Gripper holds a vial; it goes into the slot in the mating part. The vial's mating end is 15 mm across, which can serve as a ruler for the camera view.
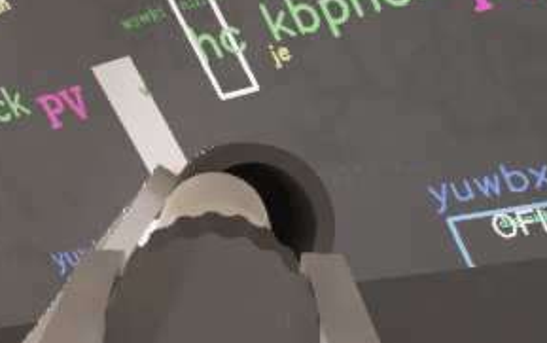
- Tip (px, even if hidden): [214, 225]
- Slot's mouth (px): [253, 226]
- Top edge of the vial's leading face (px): [214, 176]
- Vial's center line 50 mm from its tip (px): [212, 316]
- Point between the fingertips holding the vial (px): [213, 281]
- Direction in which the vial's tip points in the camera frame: [-0.02, 0.00, 1.00]
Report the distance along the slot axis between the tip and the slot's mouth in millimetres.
Hard to tell when looking along the axis: probably 0 to 11 mm. A look from the side would settle it.
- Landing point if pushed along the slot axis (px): [213, 223]
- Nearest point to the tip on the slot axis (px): [255, 228]
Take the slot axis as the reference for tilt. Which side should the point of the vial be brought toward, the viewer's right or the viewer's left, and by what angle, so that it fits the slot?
The viewer's left, 3.9°
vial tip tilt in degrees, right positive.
3.9
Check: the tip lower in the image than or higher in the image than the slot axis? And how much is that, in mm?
0 mm
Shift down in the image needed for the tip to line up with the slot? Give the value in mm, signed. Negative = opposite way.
0
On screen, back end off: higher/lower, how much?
Lower, 5.1°
